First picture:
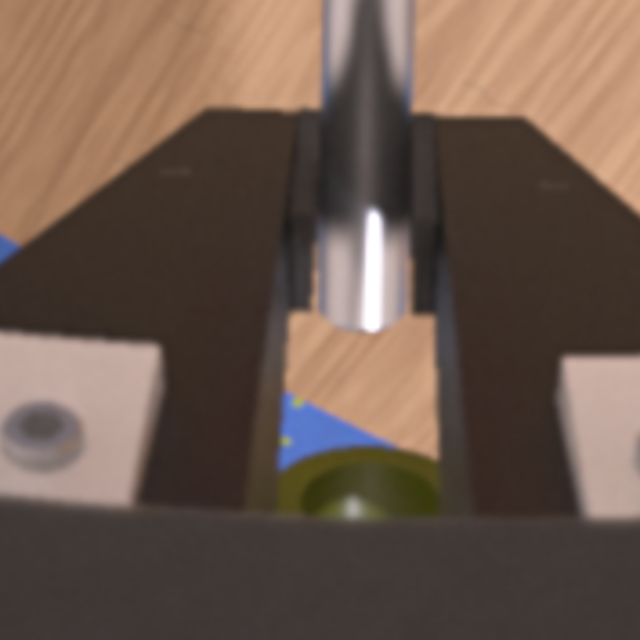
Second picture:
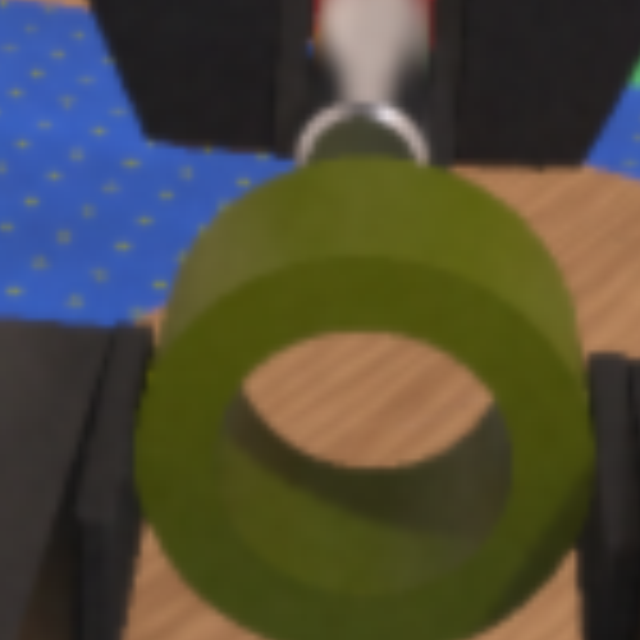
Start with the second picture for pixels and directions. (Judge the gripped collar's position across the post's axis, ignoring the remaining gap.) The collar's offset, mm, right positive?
1.1 mm

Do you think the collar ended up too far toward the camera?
No
